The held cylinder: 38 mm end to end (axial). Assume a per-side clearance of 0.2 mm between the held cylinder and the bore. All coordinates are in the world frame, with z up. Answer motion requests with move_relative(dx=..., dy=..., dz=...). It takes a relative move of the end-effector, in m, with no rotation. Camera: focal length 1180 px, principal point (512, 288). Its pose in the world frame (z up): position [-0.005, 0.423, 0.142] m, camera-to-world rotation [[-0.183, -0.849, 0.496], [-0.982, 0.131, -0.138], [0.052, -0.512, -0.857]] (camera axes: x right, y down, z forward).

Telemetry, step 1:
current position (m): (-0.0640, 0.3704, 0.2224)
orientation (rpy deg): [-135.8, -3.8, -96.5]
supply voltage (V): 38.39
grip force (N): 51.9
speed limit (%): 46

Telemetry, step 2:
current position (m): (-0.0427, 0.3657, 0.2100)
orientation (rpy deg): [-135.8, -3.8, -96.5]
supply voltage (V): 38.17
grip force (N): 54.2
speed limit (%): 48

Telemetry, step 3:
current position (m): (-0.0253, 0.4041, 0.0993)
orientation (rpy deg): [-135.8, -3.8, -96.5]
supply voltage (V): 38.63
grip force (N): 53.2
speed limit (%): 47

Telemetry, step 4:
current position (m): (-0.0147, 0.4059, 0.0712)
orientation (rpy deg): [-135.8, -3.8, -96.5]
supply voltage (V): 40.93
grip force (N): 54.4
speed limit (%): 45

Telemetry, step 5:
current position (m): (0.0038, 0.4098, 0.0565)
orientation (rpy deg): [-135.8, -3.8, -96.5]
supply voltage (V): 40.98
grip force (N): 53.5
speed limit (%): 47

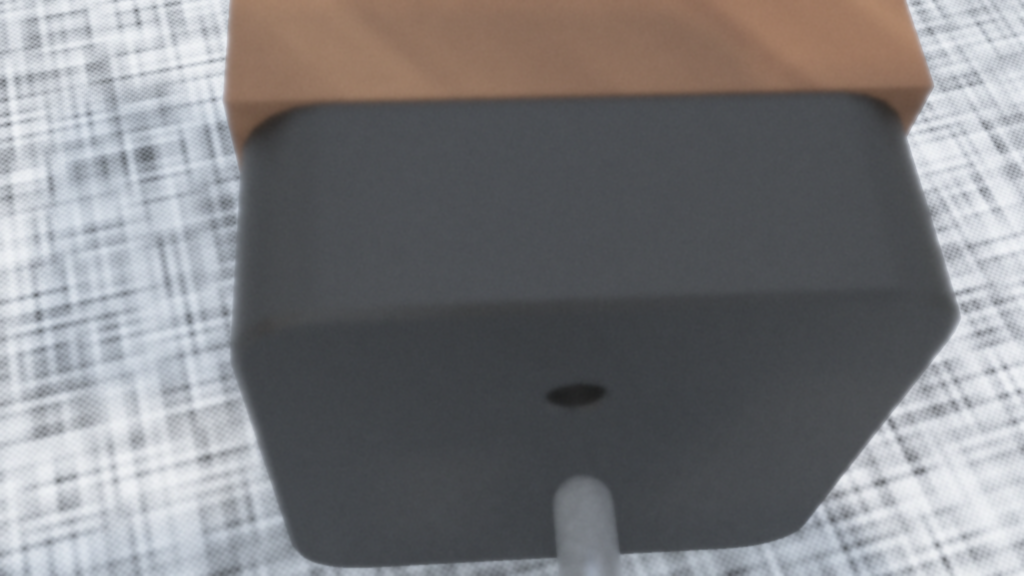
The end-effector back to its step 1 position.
move_relative(dx=-0.0678, dy=-0.0394, dz=0.1659)
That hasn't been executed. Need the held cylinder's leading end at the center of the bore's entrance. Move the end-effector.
move_relative(dx=0.0073, dy=-0.0011, dz=0.0005)
